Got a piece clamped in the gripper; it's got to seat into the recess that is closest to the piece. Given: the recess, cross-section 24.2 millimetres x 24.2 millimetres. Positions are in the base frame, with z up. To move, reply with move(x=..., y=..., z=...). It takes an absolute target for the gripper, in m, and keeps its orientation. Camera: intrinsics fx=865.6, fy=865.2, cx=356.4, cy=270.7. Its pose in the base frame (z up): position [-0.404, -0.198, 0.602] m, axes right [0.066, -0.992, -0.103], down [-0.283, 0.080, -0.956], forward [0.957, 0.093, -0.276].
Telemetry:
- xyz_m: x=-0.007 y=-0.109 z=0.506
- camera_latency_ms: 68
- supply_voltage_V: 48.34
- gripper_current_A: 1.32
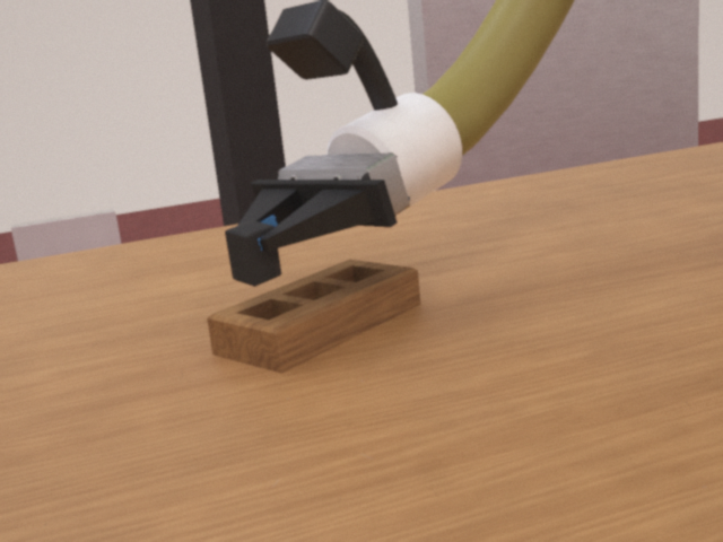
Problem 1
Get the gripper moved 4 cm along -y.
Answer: move(x=-0.007, y=-0.149, z=0.506)
